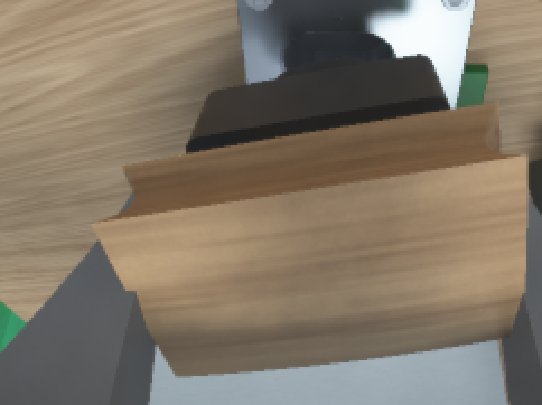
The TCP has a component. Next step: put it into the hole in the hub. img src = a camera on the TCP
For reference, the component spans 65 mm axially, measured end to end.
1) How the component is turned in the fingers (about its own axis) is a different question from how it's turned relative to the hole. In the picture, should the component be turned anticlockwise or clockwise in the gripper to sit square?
clockwise
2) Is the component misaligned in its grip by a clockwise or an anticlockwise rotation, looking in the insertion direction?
Anticlockwise
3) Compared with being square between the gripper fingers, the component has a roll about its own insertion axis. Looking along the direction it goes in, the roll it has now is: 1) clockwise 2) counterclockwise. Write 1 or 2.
2
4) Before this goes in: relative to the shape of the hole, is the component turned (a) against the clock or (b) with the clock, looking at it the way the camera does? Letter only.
a
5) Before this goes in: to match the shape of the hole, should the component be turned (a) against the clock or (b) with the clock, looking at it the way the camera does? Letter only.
b
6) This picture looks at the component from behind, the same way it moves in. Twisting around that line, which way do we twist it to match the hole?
Clockwise.
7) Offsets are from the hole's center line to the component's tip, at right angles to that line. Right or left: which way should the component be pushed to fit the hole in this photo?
It should be pushed to the right.
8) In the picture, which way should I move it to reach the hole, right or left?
right
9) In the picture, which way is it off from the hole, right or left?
left
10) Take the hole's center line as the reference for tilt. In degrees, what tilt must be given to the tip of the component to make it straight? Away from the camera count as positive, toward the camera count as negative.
-15°
